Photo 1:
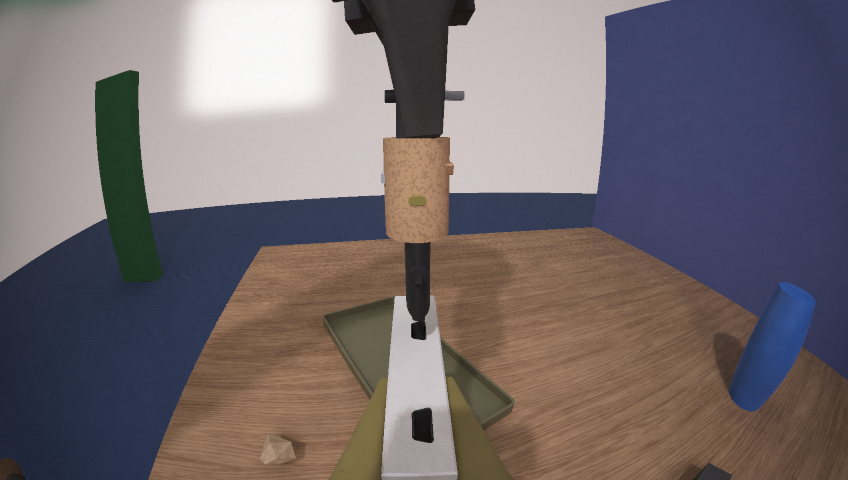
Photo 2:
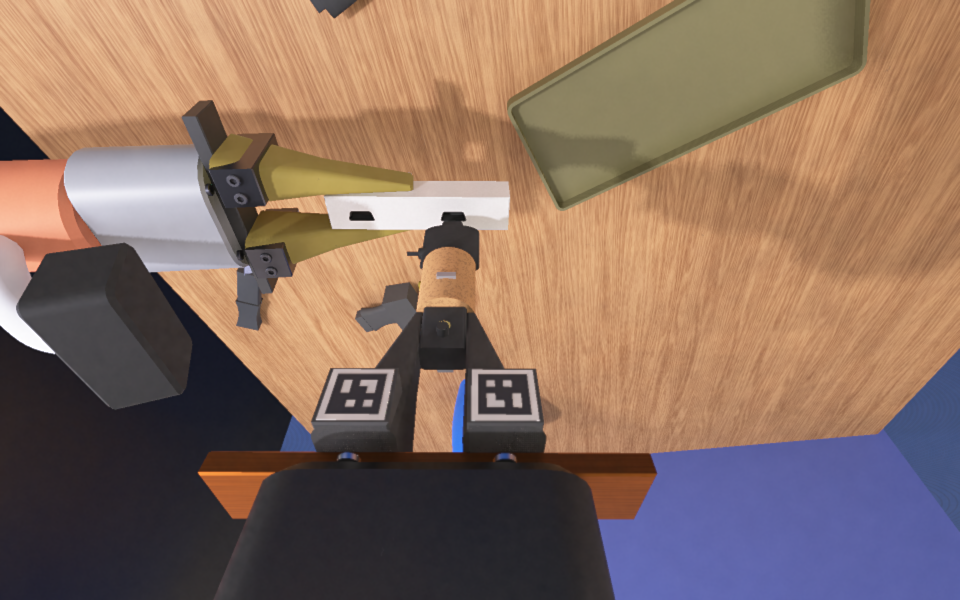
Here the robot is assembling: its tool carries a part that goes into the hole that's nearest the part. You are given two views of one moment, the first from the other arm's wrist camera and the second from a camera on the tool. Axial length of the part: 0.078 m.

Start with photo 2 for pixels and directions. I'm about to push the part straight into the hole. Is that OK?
Yes. It's lined up and straight, so slide it straight in.
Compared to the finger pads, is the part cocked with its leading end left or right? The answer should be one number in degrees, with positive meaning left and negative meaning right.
0
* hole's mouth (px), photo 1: [418, 330]
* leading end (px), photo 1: [418, 313]
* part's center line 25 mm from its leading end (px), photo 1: [417, 247]
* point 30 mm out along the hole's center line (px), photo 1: [417, 254]
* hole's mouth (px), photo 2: [453, 216]
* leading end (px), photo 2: [452, 225]
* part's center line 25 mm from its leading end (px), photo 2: [450, 258]
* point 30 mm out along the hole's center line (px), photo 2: [450, 255]
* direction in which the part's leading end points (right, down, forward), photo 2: [0.00, -0.69, 0.72]
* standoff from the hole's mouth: 7 mm
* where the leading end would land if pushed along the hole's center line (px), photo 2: [453, 216]
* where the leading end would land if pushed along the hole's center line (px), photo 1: [418, 330]
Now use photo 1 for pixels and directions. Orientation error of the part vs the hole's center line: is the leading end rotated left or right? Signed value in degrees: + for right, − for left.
0
